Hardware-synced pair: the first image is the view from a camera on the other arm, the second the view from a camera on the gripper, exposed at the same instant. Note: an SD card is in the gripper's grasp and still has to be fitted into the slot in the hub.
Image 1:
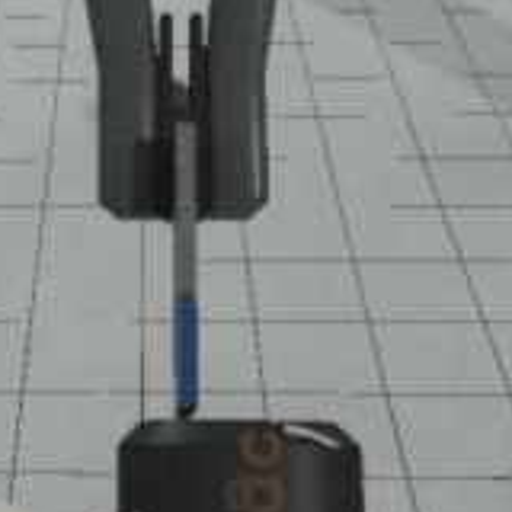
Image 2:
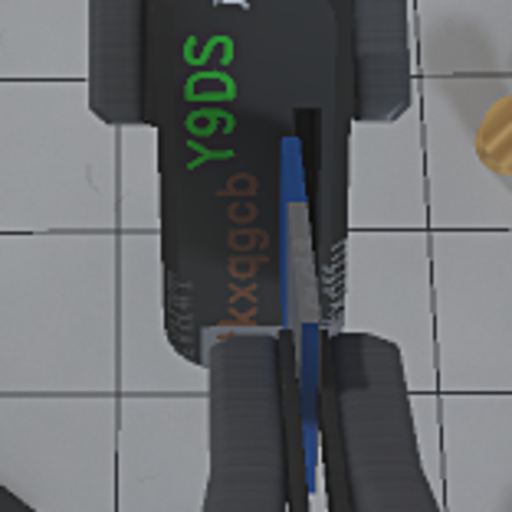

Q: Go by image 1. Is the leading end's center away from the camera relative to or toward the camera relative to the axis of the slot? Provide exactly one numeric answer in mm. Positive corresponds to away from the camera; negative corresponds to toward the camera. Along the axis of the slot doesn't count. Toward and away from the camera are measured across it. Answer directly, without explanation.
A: 2.0

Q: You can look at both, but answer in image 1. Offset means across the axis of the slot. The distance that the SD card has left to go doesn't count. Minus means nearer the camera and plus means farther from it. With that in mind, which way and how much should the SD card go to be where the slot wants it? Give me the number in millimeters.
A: -2.0 mm

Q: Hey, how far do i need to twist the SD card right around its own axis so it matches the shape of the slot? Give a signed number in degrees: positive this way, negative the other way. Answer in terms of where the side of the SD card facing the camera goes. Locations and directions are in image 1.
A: 0

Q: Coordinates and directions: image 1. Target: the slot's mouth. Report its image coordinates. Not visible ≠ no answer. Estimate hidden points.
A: (167, 432)

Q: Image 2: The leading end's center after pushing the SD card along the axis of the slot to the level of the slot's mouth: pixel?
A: (288, 207)

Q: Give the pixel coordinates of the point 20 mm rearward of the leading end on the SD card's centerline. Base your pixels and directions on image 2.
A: (300, 330)

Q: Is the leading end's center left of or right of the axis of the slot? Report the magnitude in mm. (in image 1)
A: right, 2.1 mm

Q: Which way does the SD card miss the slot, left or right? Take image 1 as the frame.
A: right

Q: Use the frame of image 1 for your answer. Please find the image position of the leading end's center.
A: (185, 414)

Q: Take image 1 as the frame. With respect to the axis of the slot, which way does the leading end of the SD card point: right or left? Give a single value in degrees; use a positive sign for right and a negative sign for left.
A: 0

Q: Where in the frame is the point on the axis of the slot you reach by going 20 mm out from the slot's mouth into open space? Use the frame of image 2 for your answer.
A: (318, 303)

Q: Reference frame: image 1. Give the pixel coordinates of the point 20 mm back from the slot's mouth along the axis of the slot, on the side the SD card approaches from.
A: (166, 259)

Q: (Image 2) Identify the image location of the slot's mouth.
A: (305, 194)

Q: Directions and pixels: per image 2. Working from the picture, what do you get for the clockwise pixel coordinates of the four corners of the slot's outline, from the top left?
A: (296, 111), (317, 111), (314, 272), (294, 272)

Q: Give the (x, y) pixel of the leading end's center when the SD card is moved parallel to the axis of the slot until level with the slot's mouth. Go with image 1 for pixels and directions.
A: (186, 433)

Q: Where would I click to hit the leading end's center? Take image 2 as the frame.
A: (289, 217)

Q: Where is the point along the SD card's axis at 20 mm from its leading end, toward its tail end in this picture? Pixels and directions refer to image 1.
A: (183, 244)
